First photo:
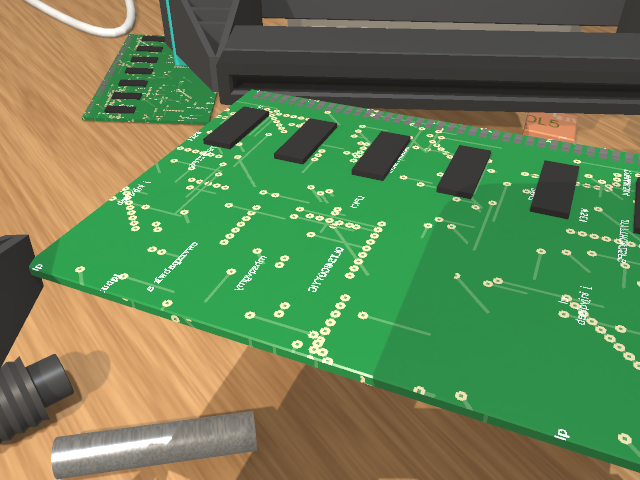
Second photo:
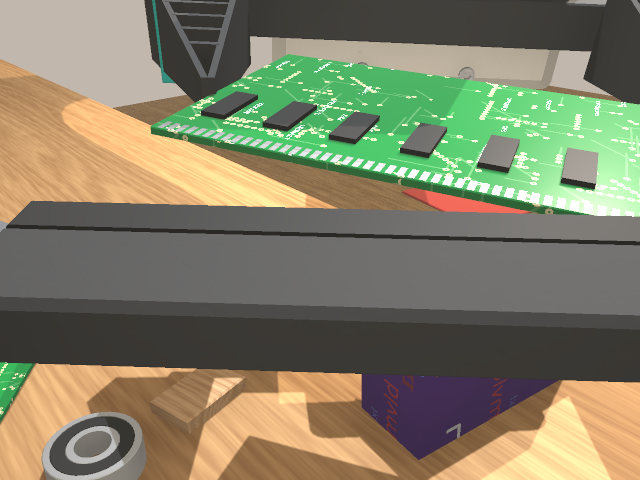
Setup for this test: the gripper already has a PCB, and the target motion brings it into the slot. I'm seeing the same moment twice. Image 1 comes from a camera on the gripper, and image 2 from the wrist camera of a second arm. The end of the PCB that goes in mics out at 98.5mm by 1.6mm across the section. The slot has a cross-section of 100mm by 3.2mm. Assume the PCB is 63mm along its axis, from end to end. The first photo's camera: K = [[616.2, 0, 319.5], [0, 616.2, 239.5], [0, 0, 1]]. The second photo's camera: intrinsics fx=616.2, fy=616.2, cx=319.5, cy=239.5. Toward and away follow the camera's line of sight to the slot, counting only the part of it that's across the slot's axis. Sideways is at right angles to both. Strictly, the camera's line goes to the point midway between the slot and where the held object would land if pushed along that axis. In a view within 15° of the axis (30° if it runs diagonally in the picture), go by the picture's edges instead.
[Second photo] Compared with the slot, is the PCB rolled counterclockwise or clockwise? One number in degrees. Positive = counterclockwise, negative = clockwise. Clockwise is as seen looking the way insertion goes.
1
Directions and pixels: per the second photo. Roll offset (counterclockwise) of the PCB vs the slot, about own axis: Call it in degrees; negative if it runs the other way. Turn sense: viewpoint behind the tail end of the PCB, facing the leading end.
1
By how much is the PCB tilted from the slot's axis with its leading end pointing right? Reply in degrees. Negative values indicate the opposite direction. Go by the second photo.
-20
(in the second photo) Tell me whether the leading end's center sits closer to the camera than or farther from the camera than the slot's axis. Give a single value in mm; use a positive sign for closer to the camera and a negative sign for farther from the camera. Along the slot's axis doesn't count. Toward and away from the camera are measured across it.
0.6
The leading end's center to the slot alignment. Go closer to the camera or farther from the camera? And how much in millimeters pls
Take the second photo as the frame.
farther, 0.6 mm
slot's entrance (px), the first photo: (472, 90)
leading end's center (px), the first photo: (490, 132)
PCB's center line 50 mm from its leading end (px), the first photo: (408, 306)
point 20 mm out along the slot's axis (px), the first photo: (487, 136)
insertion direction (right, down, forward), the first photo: [0.05, -0.61, 0.79]
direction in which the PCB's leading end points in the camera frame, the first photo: [0.40, -0.55, 0.73]
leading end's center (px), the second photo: (393, 179)
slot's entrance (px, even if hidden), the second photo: (405, 239)
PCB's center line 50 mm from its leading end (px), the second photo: (455, 97)
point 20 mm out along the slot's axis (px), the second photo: (395, 181)
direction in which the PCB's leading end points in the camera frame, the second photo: [-0.39, 0.46, -0.80]
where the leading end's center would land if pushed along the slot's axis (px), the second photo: (403, 236)
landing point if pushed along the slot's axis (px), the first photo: (474, 88)
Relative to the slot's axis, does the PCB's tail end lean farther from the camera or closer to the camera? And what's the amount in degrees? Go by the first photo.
closer, 10 degrees
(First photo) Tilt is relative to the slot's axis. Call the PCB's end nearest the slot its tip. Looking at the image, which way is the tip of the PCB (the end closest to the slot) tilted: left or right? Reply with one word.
right
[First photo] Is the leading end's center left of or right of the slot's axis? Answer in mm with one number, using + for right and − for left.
0.6
